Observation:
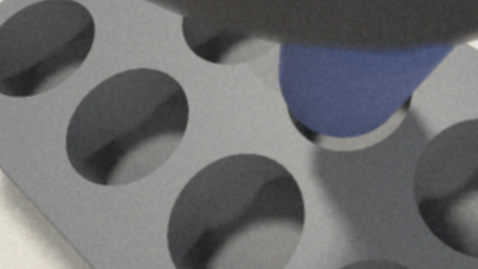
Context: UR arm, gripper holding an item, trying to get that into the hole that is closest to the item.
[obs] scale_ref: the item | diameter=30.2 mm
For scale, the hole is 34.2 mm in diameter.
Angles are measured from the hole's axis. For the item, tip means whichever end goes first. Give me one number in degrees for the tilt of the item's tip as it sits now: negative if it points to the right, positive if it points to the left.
+10°

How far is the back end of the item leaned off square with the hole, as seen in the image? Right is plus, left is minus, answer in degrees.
10°

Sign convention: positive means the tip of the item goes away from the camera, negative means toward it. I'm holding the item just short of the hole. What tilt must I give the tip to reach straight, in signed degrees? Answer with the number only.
-18

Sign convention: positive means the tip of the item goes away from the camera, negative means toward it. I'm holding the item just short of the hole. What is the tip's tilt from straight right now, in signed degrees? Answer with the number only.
18

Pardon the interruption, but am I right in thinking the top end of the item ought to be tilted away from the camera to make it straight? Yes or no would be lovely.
Yes

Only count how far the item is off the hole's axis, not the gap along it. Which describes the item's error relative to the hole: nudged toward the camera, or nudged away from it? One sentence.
It's nudged toward the camera.

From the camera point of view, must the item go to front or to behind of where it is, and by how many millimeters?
To behind, 6 mm

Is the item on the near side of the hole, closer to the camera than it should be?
Yes
